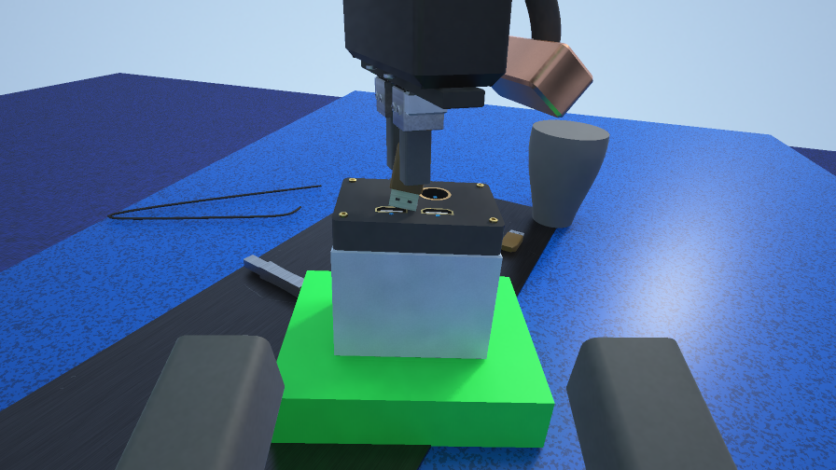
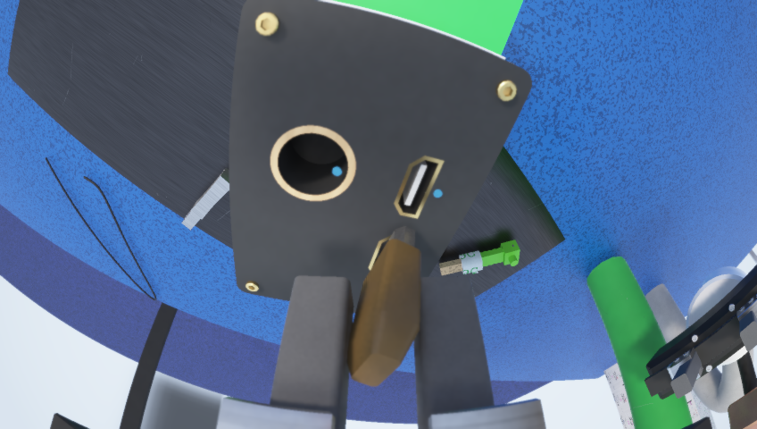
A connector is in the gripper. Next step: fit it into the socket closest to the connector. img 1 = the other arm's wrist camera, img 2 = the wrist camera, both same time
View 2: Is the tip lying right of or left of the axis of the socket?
Right
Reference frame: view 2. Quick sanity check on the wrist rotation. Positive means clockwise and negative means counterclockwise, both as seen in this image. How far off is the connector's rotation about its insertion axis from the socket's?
8.8°
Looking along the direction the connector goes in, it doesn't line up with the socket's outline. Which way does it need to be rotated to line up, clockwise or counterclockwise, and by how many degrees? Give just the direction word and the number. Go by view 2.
counterclockwise 8.8
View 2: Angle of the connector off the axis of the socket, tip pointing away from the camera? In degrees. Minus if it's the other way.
12.6
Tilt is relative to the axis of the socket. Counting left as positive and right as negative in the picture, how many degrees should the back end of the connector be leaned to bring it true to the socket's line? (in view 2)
-8.5°
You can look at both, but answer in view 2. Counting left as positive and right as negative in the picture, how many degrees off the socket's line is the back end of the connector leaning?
8.5°
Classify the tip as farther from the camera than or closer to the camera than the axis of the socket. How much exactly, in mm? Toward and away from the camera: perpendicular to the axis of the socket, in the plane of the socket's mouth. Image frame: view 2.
5.0 mm closer
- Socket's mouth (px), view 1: (391, 209)
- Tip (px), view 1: (402, 208)
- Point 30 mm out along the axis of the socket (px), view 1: (393, 152)
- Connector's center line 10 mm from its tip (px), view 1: (406, 188)
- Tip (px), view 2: (394, 246)
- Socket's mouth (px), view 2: (385, 257)
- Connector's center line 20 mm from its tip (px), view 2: (386, 301)
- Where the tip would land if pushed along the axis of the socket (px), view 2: (393, 243)
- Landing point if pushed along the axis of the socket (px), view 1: (402, 210)
